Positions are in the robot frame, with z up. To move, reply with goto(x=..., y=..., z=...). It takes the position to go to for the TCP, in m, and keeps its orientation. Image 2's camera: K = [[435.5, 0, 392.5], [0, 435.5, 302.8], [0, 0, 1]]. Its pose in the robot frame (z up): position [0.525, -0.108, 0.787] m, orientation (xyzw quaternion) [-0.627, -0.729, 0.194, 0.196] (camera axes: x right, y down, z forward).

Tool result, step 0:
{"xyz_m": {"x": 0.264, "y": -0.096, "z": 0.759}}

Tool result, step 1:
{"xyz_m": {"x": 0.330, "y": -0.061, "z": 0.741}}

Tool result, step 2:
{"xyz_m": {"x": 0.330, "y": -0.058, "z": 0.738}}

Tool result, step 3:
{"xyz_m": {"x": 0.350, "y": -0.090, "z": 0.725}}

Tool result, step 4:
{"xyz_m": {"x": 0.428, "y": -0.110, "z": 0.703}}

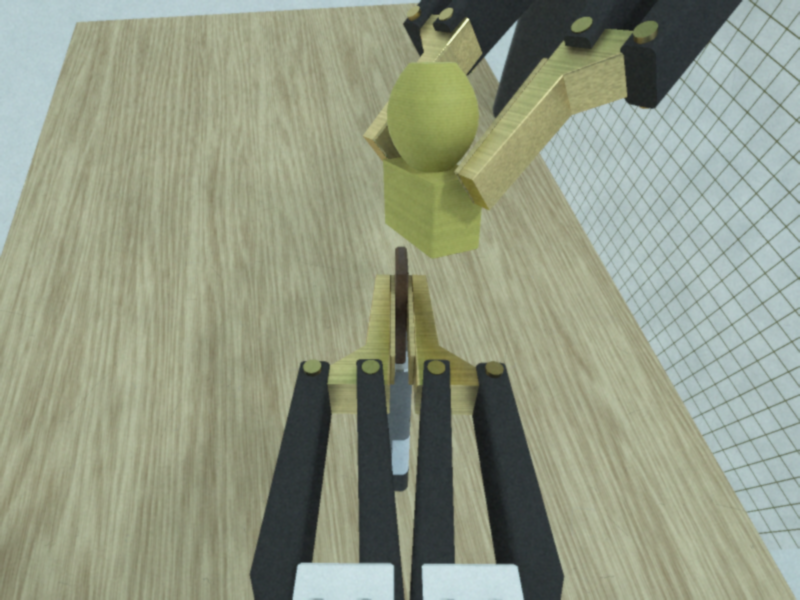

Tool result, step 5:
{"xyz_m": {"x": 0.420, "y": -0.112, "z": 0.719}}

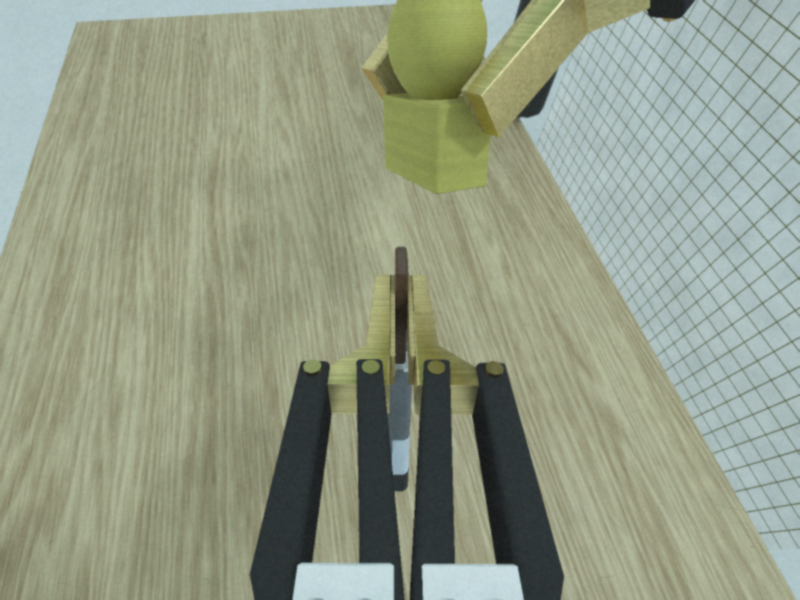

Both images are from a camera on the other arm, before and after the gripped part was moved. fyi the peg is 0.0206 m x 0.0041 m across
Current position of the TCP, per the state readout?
{"x": 0.420, "y": -0.112, "z": 0.719}
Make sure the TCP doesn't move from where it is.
goto(x=0.420, y=-0.112, z=0.719)
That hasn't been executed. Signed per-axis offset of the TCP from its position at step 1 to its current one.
{"x": 0.090, "y": -0.051, "z": -0.022}
